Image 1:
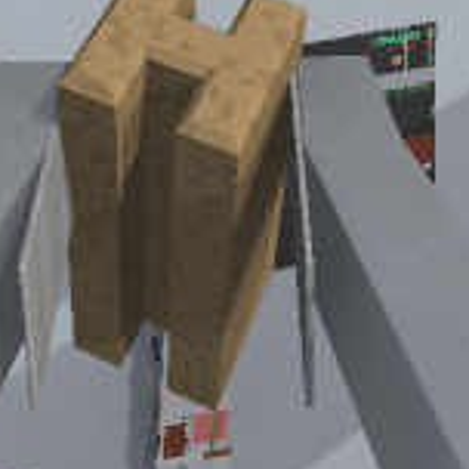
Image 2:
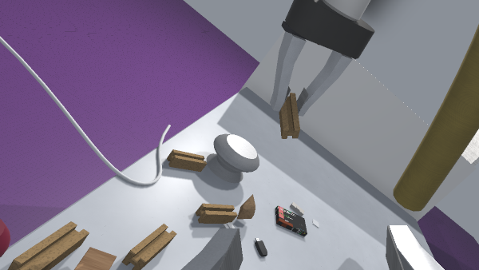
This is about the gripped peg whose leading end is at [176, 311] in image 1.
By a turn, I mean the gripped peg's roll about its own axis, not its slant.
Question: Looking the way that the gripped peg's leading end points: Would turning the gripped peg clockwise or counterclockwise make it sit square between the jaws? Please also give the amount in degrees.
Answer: counterclockwise, 23 deg
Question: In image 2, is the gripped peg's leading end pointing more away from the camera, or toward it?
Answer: toward
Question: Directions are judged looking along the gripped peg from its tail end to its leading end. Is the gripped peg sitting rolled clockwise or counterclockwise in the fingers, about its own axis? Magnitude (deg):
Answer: clockwise, 23 deg
